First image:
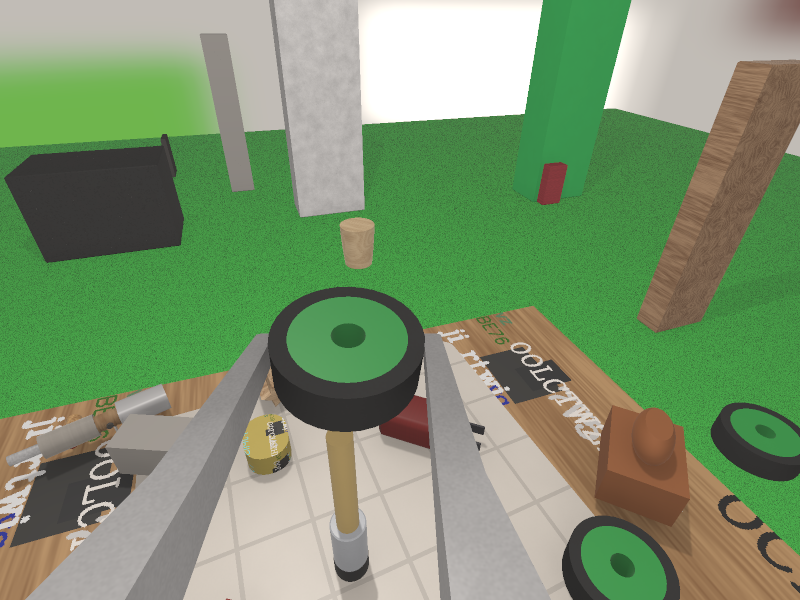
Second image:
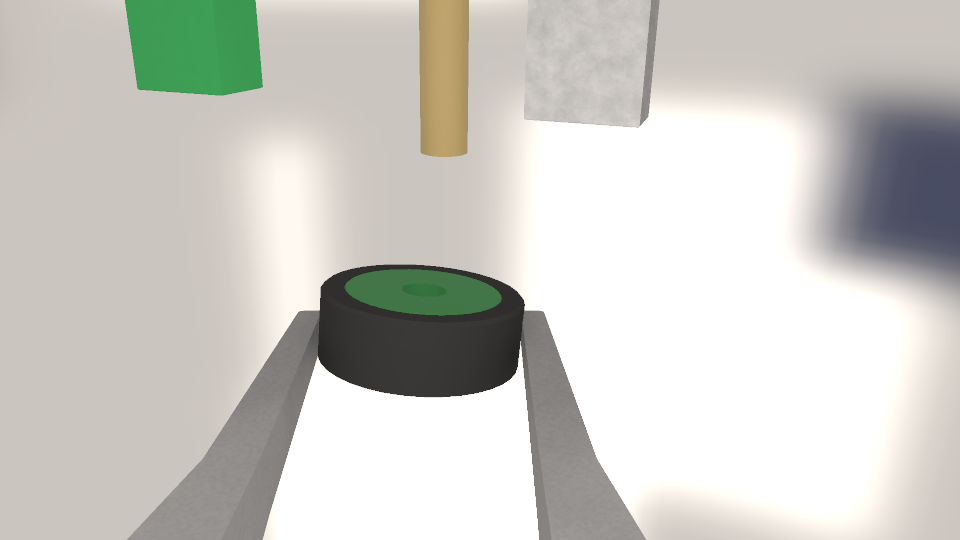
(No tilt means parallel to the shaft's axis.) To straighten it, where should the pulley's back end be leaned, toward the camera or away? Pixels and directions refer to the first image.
It should be leaned away from the camera.

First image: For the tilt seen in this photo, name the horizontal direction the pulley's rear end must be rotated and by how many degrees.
Left, 3°

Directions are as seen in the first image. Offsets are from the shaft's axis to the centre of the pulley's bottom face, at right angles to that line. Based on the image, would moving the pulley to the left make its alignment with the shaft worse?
No

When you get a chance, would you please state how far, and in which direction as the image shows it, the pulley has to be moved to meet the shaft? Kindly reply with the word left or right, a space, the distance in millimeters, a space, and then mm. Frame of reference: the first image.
left 4.5 mm

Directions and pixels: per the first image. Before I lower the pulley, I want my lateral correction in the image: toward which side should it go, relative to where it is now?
The left.
